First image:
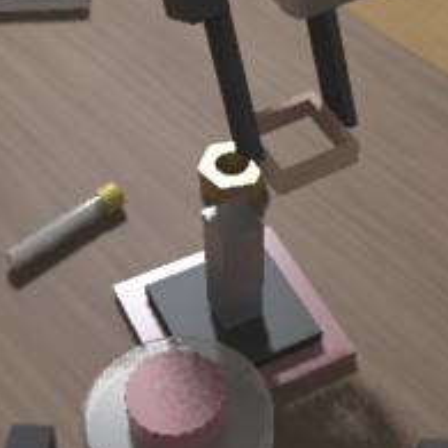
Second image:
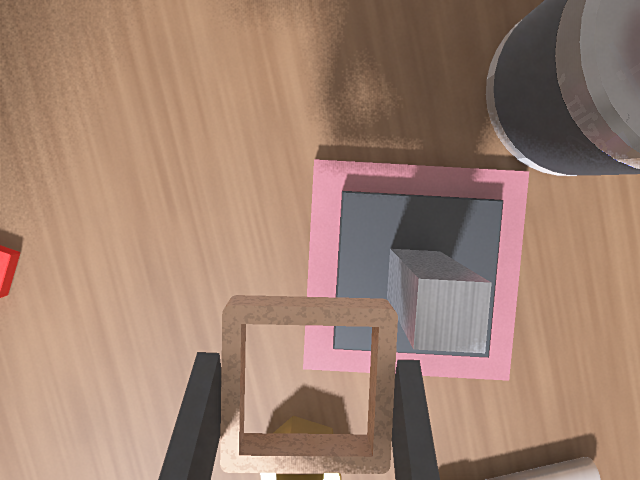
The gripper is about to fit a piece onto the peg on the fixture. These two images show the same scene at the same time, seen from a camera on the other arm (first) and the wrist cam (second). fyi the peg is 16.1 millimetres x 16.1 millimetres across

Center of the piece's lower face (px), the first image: [296, 150]
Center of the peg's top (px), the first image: [233, 218]
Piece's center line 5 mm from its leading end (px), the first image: [296, 140]
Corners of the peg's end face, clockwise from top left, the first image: [202, 210], [243, 195], [264, 225], [222, 242]
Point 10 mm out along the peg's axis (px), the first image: [232, 198]
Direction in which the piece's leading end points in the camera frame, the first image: [0.03, 0.65, 0.76]
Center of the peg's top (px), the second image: [452, 316]
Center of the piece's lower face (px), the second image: [307, 374]
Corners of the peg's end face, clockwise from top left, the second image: [418, 278], [491, 282], [485, 353], [413, 349]
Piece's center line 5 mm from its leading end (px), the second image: [308, 383]
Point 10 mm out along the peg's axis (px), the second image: [464, 328]
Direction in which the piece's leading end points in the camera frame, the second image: [-0.05, -0.11, 0.99]
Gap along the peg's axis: 9 mm
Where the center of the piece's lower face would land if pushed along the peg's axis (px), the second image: [309, 359]
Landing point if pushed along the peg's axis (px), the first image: [295, 167]
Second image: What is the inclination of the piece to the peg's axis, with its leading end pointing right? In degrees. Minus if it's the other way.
-3
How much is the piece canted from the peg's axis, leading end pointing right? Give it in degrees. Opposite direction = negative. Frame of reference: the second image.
-3
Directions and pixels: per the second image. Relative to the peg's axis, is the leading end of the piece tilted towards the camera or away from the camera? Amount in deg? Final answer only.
1 degree towards
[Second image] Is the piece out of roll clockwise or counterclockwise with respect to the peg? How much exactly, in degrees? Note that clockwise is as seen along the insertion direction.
1 degree counterclockwise
